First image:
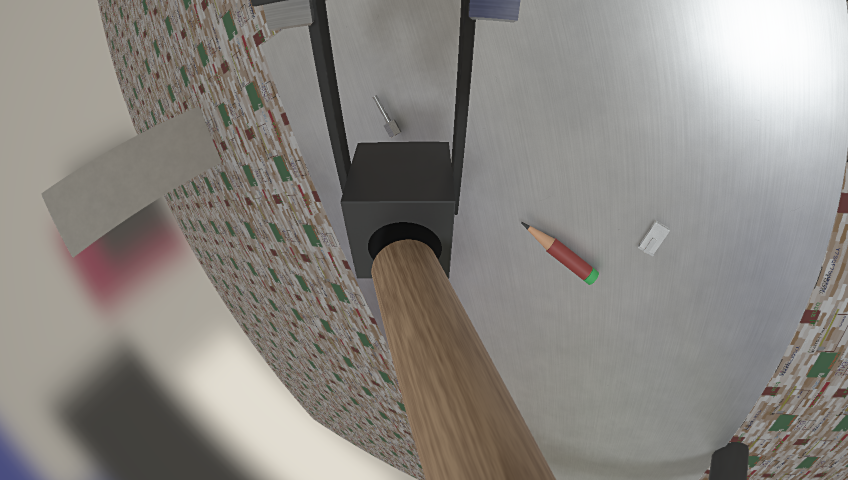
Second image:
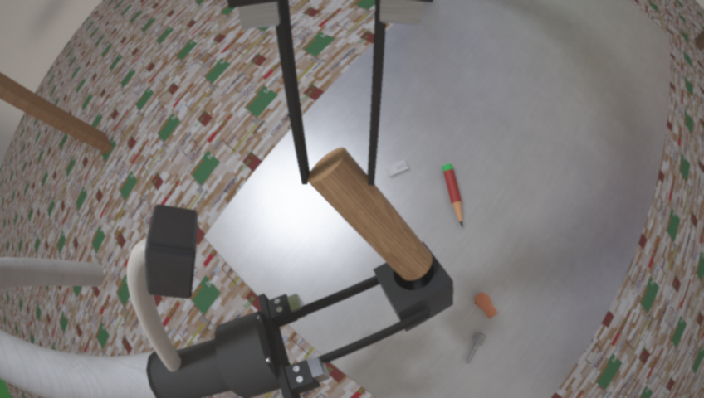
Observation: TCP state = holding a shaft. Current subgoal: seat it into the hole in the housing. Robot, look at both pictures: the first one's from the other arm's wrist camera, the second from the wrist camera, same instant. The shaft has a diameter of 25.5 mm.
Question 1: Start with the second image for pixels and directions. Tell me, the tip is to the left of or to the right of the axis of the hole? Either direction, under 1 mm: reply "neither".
Right

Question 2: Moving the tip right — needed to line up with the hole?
No

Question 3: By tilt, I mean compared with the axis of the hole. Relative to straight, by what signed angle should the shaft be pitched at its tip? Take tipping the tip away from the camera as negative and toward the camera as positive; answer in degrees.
-9.5°

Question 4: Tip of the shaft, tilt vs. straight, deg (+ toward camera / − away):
9.5°

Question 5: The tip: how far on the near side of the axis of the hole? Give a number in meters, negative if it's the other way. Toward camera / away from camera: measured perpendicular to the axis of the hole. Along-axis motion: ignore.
-0.0009

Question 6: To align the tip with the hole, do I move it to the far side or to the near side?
Near side

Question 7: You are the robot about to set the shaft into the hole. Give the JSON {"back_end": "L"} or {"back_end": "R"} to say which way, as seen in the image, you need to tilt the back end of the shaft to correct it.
{"back_end": "R"}

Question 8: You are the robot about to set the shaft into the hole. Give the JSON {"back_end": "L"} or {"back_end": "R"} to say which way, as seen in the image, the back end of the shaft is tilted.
{"back_end": "L"}

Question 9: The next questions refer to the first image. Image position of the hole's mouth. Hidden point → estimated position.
(404, 249)

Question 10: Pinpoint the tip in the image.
(404, 269)

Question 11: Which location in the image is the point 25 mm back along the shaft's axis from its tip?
(420, 310)

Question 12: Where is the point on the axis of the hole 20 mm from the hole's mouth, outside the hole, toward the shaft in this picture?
(402, 290)

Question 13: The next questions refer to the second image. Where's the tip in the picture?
(415, 263)

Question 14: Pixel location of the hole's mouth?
(413, 271)

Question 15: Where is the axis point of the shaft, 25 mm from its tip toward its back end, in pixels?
(396, 243)

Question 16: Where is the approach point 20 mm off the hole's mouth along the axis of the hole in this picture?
(409, 256)

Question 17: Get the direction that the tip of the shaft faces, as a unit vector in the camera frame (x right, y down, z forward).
[0.60, 0.65, 0.47]

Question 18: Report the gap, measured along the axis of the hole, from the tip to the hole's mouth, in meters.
0.0079

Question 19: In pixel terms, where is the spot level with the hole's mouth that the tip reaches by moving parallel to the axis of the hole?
(416, 269)

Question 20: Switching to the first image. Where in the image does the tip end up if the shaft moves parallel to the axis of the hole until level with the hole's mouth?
(405, 253)
